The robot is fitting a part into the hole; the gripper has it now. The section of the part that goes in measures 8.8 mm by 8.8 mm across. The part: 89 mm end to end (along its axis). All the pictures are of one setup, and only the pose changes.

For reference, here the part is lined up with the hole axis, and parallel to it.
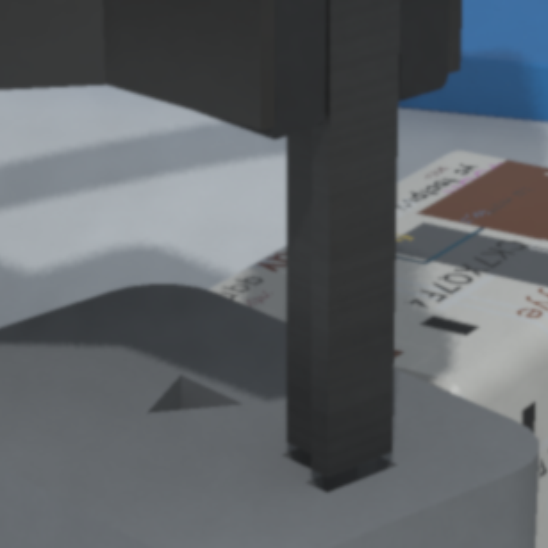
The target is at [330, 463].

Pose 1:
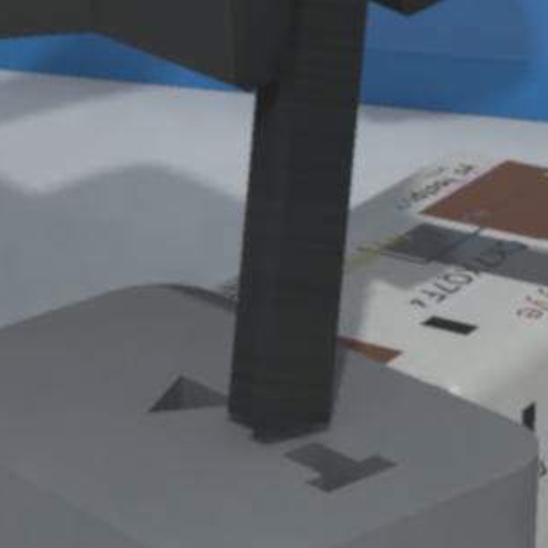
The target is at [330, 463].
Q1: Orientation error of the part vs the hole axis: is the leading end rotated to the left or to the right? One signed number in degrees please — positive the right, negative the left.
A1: -5.1

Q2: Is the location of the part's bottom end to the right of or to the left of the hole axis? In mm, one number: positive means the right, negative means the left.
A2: -6.2

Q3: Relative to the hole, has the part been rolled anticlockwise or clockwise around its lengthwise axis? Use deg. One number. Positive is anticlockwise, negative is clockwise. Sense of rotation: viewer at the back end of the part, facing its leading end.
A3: -1.3

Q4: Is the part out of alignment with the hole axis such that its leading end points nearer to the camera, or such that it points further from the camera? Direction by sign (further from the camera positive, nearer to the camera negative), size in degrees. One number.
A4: -20.6

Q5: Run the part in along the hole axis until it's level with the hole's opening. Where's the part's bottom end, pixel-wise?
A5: [269, 431]
